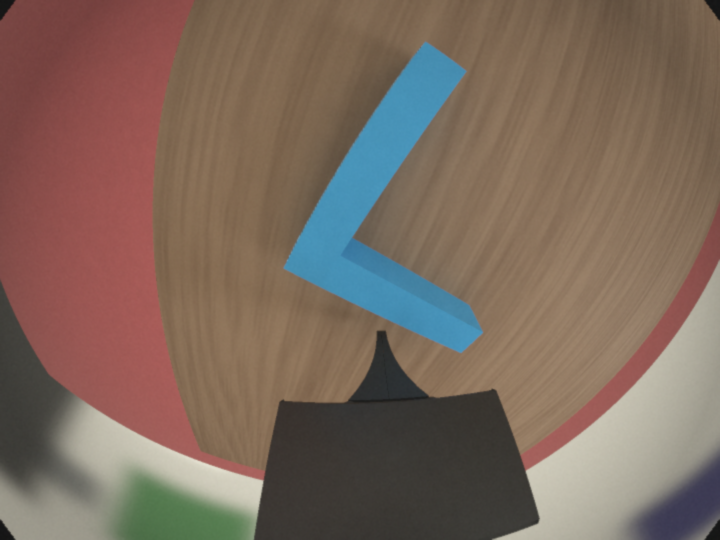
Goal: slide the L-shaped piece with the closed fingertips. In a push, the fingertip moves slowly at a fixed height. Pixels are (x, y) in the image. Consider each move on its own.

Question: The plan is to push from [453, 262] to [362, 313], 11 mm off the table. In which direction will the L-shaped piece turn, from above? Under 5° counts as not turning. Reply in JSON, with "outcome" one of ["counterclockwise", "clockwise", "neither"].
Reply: {"outcome": "clockwise"}

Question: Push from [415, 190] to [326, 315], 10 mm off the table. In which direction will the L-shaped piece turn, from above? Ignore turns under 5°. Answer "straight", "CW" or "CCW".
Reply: straight

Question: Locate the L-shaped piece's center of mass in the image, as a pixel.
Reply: [388, 233]
